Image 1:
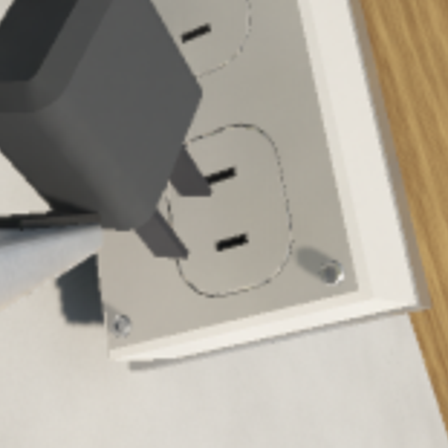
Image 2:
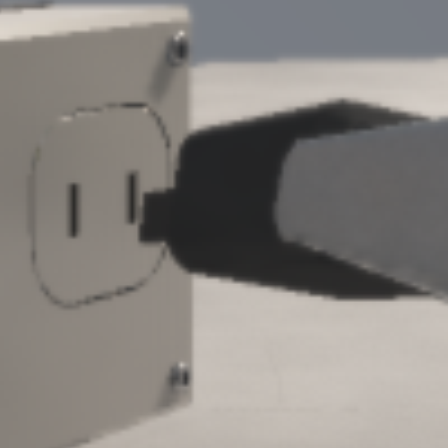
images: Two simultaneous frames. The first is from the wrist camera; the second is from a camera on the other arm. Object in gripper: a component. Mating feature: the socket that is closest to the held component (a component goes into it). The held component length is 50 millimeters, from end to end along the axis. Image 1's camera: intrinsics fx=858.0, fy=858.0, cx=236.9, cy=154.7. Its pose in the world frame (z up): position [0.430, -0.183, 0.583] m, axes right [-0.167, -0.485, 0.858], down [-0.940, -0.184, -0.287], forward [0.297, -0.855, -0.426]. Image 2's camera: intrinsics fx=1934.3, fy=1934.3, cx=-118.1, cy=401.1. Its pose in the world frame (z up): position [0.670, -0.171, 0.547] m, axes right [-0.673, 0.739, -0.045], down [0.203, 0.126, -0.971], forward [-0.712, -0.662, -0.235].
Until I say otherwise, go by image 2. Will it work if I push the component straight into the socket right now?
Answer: Not yet. Swing the component's back end 5.9 degrees toward the bottom of the picture and 26.3 degrees to the far side, pivoting on its tip. Turn it 17.1 degrees counterclockwise, as seen from its back end. Move the component 0.0021 m toward the top of the picture and 0.0038 m to the near side. Then slide it straight in.
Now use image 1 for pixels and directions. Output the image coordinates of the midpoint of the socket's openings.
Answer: [225, 209]
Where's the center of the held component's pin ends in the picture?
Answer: [185, 224]
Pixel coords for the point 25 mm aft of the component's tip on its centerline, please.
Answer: [120, 134]
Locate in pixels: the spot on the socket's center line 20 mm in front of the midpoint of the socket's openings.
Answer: [165, 193]
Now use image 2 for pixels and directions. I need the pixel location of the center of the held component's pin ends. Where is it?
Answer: [187, 226]
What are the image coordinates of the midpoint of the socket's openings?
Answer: [103, 203]
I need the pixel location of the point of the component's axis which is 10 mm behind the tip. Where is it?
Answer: [230, 221]
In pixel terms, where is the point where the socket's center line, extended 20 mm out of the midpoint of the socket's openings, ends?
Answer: [237, 213]
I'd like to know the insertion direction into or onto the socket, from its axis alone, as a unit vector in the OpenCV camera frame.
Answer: [-0.74, -0.13, 0.66]
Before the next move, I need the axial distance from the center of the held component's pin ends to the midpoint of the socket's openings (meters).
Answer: 0.0105
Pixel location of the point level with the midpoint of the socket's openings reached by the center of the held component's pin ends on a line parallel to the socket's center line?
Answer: [119, 221]
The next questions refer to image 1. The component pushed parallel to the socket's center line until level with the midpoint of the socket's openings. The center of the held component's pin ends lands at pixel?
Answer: [215, 230]
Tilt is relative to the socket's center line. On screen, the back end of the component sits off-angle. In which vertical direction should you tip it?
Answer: Down
